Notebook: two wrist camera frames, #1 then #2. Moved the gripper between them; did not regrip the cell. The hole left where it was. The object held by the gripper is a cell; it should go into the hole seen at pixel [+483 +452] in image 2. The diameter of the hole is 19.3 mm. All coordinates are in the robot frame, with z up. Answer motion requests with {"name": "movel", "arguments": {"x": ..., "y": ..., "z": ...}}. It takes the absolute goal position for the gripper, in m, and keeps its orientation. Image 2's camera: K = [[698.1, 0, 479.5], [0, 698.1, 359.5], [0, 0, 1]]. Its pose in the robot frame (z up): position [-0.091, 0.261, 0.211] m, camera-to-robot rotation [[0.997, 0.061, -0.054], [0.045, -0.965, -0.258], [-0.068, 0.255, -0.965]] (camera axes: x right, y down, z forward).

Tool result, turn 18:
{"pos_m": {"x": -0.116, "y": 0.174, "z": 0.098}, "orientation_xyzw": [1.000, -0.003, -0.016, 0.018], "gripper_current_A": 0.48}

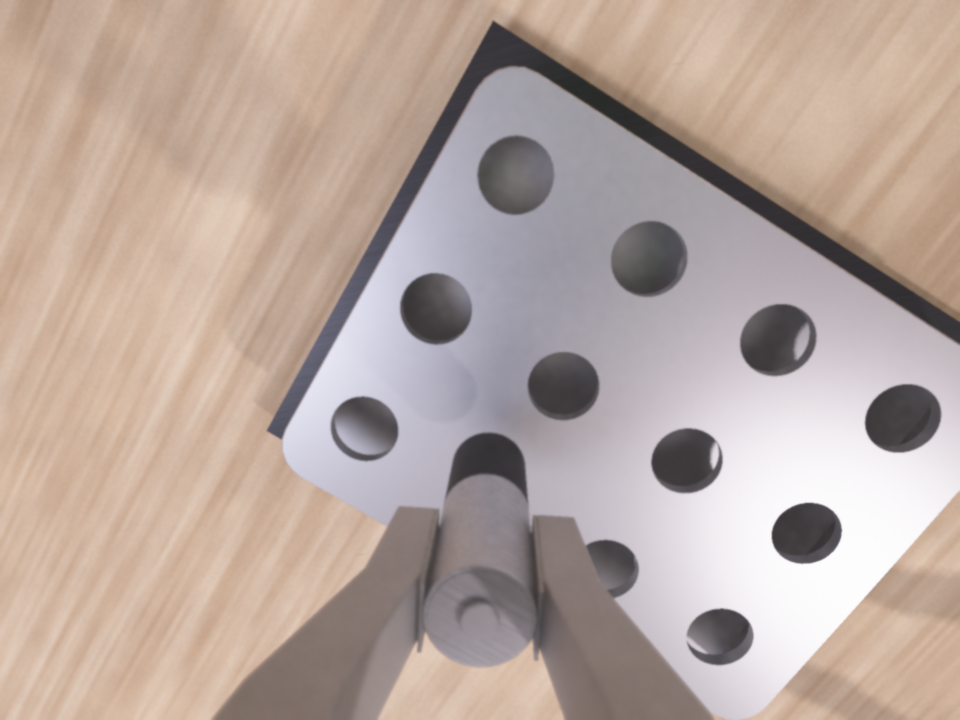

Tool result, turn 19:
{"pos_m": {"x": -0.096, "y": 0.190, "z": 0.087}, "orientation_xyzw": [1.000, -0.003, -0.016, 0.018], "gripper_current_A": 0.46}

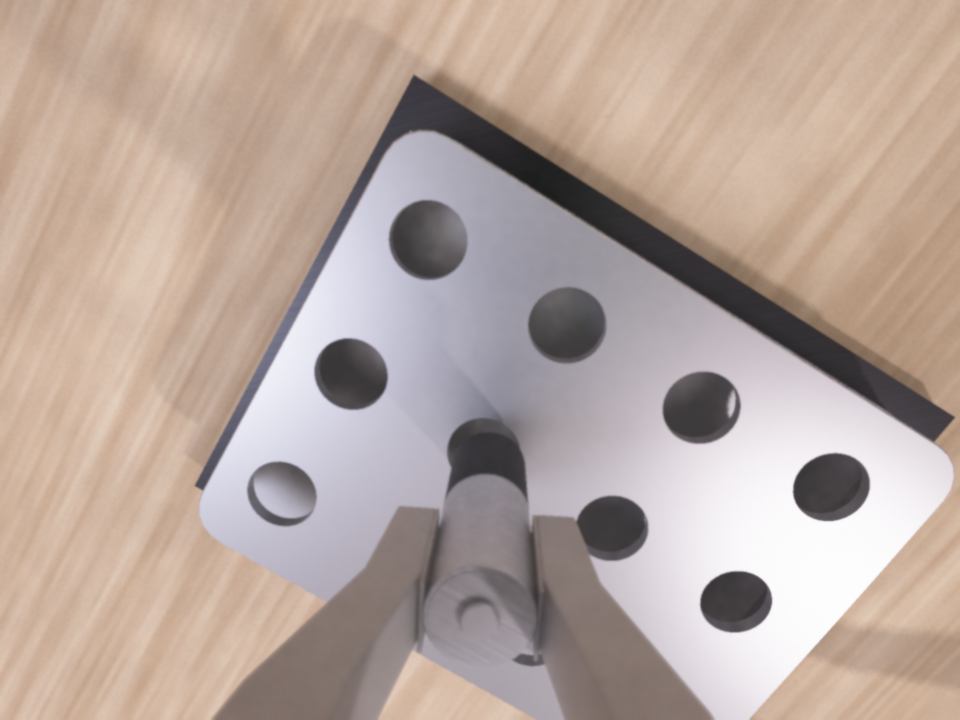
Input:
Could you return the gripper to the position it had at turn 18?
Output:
{"name": "movel", "arguments": {"x": -0.116, "y": 0.174, "z": 0.098}}
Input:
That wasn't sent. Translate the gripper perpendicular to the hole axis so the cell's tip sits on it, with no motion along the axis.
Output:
{"name": "movel", "arguments": {"x": -0.098, "y": 0.190, "z": 0.087}}
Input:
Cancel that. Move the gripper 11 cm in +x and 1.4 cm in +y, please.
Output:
{"name": "movel", "arguments": {"x": 0.014, "y": 0.204, "z": 0.087}}
